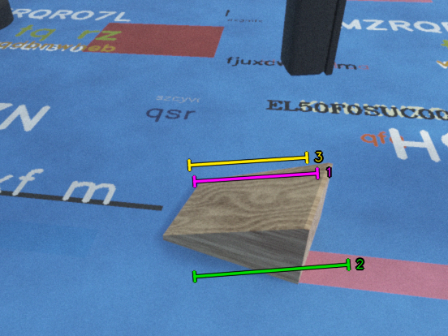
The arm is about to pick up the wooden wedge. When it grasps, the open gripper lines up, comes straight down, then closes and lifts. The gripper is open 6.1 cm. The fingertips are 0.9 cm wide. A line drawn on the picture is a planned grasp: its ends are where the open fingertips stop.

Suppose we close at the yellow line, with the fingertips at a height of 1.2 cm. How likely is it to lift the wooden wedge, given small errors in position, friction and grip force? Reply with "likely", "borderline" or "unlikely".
unlikely
